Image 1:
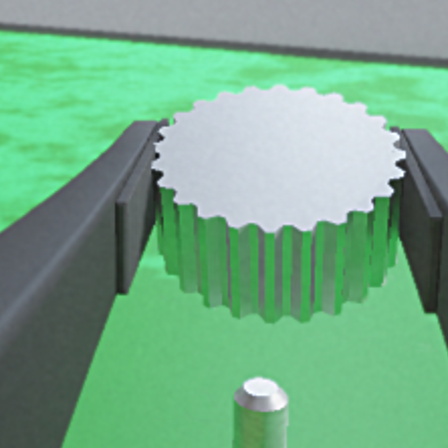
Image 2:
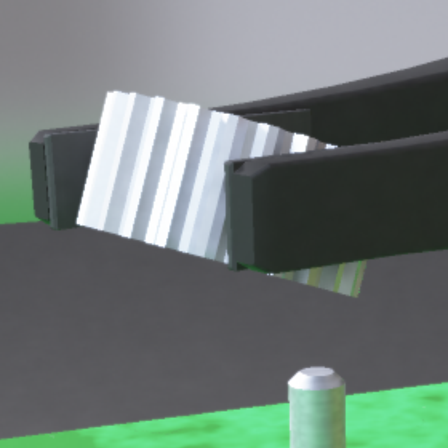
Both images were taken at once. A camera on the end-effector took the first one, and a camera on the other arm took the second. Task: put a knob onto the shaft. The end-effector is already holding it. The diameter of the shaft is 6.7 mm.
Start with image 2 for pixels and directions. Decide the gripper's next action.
Swing the knob's top 16° left and 12° towards the camera, pivoting on its bottom. Move the knob 11 mm right and 7 mm away from the camera. Then push it straight on.
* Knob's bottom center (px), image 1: (275, 237)
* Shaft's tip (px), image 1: (260, 387)
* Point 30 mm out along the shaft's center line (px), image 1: (267, 153)
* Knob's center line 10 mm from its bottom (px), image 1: (275, 177)
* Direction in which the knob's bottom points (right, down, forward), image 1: [0.08, 0.85, 0.52]
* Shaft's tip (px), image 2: (316, 371)
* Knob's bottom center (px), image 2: (218, 261)
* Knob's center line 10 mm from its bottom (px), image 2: (241, 171)
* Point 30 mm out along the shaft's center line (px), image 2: (311, 111)
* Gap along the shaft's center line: 15 mm
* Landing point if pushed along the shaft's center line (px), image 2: (224, 391)
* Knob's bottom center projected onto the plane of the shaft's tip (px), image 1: (272, 340)

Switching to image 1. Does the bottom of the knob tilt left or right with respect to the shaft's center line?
Right
